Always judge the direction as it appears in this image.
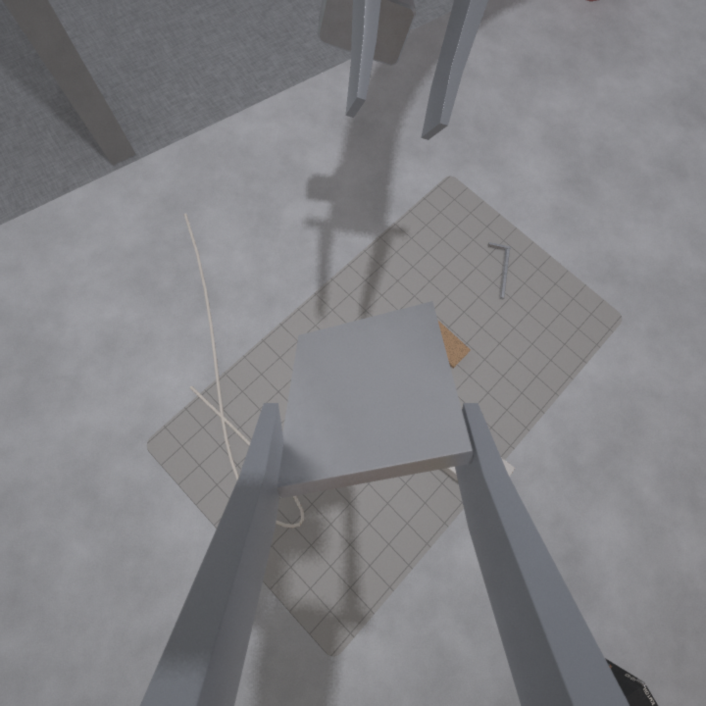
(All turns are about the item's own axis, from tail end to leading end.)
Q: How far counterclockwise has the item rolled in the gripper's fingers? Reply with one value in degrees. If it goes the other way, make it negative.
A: 17
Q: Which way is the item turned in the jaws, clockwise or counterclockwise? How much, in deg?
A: 17° counterclockwise
